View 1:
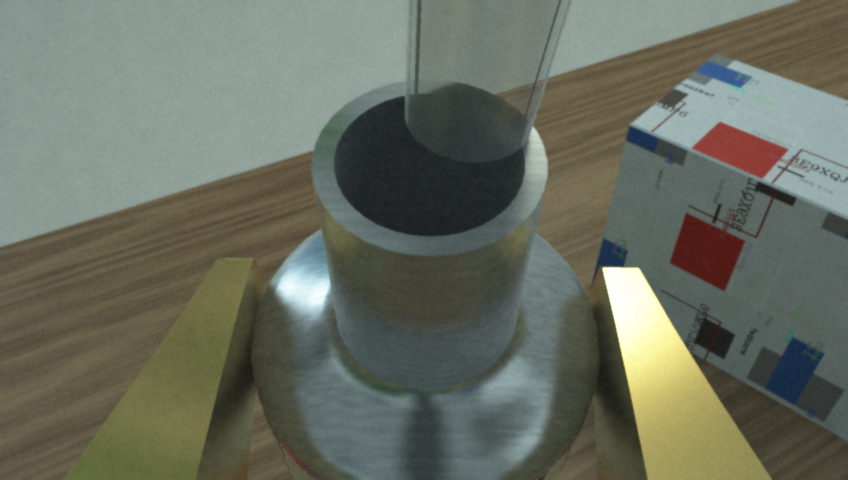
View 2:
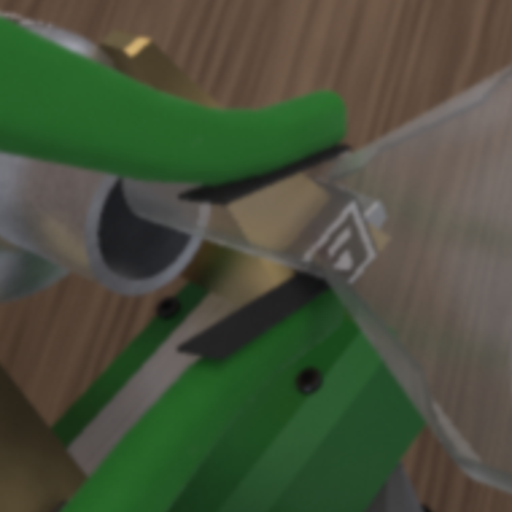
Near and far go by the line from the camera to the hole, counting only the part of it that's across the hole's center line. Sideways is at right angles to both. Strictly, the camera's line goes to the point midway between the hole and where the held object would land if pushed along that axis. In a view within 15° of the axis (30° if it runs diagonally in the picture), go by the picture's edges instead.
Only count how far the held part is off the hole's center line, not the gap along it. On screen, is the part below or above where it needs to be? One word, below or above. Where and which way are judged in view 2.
above

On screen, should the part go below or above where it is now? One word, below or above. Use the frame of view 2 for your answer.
below

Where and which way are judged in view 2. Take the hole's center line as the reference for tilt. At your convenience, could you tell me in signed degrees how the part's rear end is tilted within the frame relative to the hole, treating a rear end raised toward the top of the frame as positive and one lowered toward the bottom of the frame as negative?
+5°
